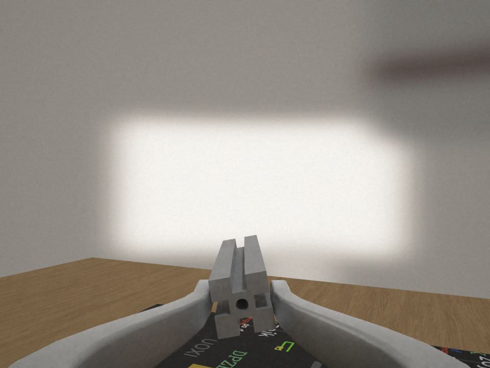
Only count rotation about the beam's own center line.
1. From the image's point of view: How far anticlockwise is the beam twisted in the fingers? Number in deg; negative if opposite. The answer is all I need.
10
